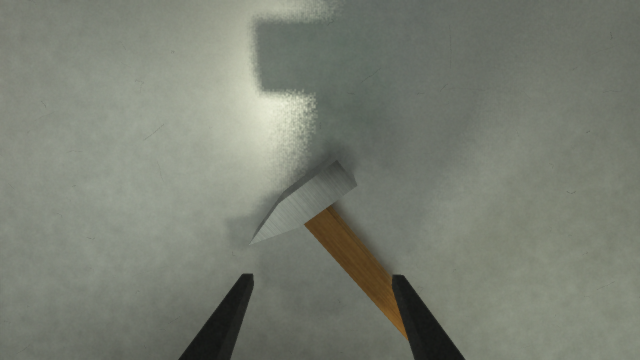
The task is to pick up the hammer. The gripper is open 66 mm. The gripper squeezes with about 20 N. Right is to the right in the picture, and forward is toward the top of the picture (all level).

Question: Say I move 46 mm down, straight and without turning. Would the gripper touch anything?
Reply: No.
